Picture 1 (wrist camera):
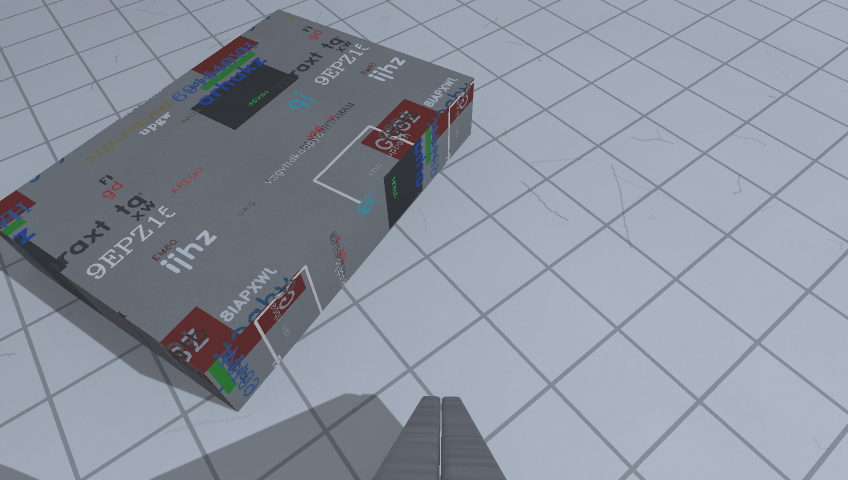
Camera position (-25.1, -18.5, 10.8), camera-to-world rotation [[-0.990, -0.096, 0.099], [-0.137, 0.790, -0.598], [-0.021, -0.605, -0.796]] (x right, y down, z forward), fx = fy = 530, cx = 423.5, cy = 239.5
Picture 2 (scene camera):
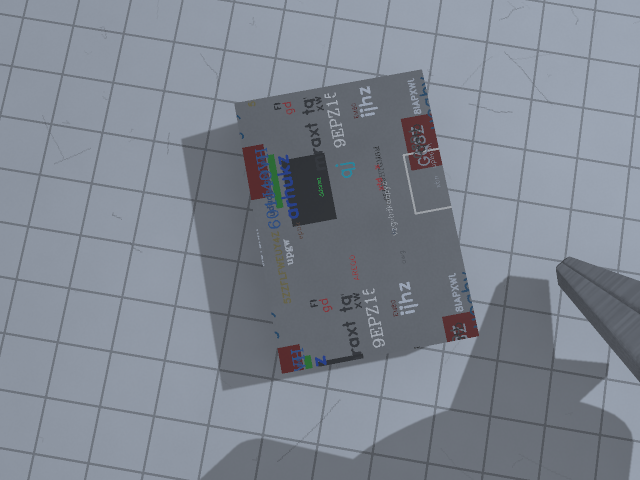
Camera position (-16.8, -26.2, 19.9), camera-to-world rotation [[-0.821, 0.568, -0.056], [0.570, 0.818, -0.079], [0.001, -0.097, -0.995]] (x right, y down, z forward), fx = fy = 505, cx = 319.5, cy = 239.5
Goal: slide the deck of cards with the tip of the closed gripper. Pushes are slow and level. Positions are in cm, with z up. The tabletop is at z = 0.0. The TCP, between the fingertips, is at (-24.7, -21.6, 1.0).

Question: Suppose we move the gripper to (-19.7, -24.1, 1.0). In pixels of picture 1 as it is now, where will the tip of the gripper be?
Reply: (226, 281)

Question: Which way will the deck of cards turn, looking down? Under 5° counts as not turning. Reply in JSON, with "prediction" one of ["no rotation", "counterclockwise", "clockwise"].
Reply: {"prediction": "clockwise"}
